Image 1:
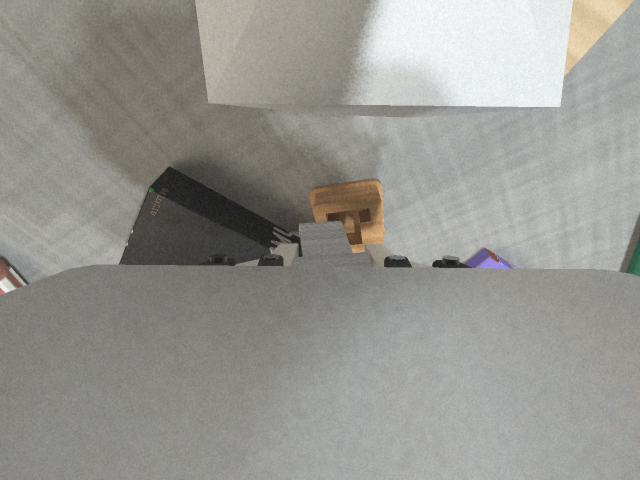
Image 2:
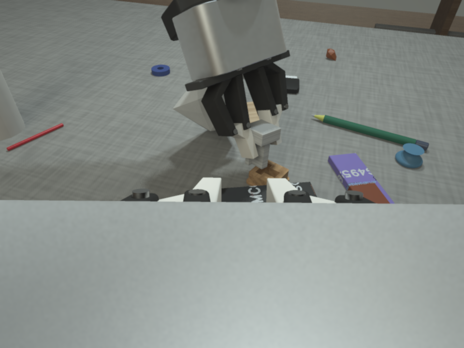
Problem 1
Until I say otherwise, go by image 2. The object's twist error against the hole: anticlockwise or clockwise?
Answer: The twist error is clockwise.
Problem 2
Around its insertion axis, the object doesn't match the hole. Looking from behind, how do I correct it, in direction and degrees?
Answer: Counter-clockwise by 10°
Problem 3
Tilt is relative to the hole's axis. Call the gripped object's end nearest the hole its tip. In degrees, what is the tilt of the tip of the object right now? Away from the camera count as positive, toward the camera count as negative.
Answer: -9°
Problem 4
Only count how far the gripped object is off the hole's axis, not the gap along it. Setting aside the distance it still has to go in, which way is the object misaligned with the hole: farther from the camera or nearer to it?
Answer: Nearer
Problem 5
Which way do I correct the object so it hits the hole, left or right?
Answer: right
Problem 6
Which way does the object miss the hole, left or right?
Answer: left
